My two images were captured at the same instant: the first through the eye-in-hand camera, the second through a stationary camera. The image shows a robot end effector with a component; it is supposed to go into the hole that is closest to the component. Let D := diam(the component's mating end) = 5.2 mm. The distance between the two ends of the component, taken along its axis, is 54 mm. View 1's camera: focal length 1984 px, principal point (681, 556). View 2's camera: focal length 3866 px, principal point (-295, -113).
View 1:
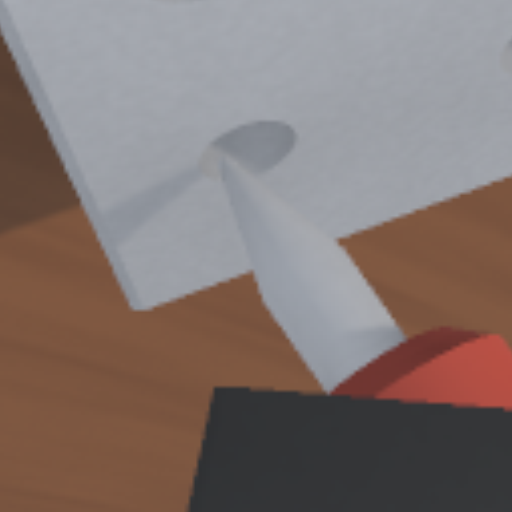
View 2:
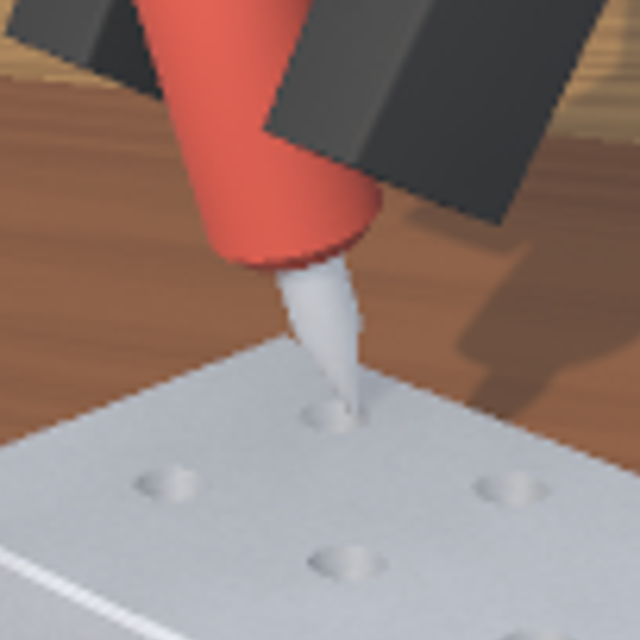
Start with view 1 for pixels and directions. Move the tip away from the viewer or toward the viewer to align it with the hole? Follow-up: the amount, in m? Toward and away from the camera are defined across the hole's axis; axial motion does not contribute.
Away, 0.0006 m
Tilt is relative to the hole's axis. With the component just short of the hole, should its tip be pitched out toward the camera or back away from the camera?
Back away from the camera
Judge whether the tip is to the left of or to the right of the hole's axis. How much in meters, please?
Left, 0.0014 m
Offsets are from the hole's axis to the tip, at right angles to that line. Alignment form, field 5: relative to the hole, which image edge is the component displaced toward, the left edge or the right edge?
Left edge
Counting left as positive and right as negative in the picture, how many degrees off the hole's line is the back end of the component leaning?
-11°
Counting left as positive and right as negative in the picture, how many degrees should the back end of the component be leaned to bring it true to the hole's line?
11°
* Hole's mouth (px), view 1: (247, 151)
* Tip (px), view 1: (222, 159)
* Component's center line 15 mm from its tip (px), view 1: (379, 384)
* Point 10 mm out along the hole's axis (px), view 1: (314, 306)
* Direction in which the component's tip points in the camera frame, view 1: [-0.57, -0.82, 0.04]
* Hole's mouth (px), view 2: (335, 416)
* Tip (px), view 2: (352, 410)
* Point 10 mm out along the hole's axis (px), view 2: (335, 297)
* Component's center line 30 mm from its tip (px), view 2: (249, 64)
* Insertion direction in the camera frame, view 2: [0.04, 0.96, 0.29]
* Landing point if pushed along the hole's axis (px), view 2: (352, 413)
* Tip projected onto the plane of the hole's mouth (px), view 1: (221, 155)
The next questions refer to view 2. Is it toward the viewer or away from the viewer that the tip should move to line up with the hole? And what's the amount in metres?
Toward, 0.0007 m
